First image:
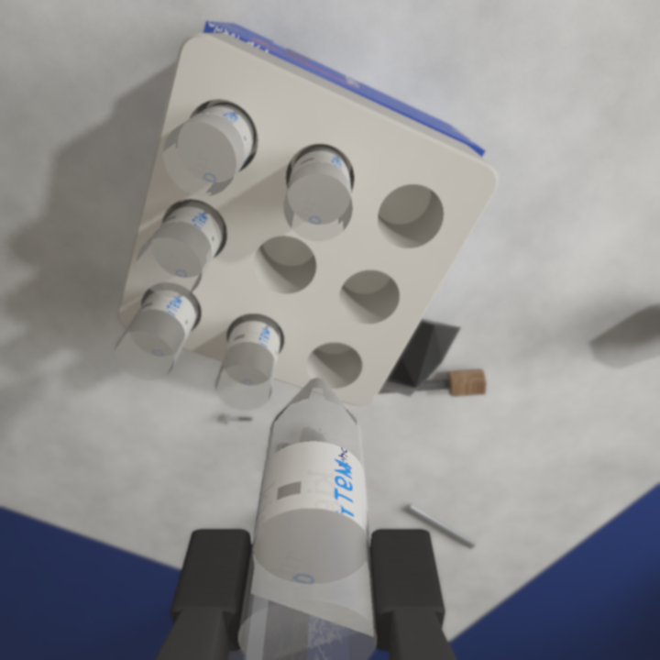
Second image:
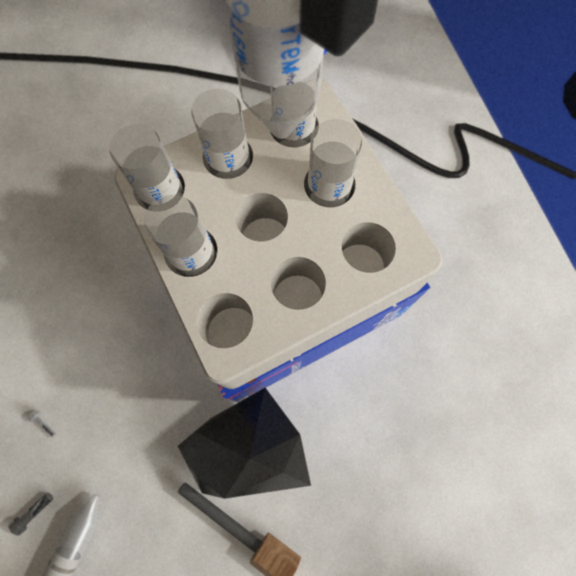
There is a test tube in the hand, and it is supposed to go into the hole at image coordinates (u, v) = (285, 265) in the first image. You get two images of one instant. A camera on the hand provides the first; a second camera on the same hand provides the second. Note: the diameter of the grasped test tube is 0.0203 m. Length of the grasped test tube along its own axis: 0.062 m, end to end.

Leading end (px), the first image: (317, 385)
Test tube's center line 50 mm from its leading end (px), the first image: (310, 568)
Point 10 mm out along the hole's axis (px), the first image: (283, 276)
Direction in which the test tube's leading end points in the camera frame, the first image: [0.00, -0.50, 0.86]
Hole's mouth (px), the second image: (261, 216)
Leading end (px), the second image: (281, 131)
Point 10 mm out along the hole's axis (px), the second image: (260, 207)
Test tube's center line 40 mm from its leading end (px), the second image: (277, 12)
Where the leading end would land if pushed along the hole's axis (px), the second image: (285, 234)
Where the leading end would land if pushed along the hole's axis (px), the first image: (321, 264)

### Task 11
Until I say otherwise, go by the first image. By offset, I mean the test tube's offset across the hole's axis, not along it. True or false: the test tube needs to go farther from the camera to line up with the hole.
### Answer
True

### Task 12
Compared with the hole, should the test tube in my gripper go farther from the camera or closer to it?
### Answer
It should go farther from the camera.

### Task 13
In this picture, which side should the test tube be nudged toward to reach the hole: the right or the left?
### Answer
It should be nudged toward the left.
